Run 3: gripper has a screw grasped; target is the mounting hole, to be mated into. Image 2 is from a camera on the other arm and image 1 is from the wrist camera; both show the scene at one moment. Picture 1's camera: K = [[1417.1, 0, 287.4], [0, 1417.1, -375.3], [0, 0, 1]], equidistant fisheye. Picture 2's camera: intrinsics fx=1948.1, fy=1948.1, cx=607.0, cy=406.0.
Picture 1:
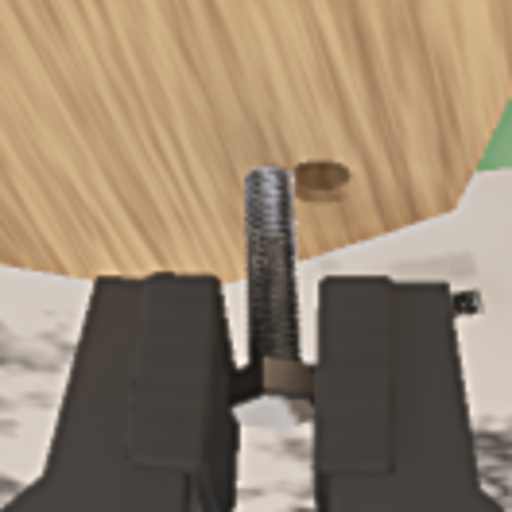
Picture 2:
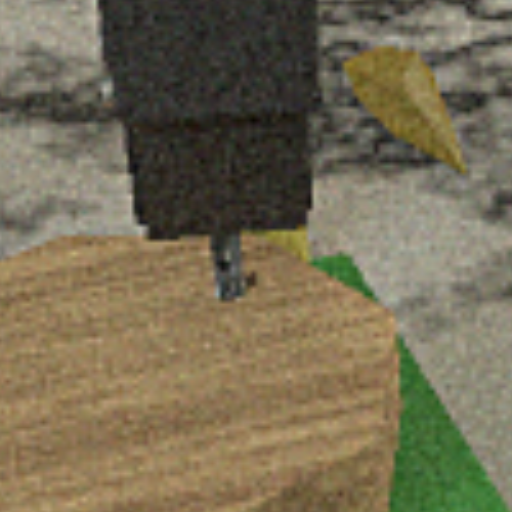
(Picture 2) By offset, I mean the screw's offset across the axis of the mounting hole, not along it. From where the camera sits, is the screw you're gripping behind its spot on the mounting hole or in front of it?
In front

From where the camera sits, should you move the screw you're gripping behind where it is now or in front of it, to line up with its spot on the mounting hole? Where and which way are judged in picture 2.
Behind

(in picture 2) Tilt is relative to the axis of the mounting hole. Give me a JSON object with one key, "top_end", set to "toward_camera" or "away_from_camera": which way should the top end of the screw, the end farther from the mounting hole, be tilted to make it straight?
{"top_end": "toward_camera"}

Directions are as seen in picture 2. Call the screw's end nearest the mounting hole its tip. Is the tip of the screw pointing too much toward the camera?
Yes

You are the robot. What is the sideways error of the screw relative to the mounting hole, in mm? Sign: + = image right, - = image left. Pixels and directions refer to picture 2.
-1 mm

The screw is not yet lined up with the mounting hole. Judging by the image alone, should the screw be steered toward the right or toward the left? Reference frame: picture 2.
Toward the right
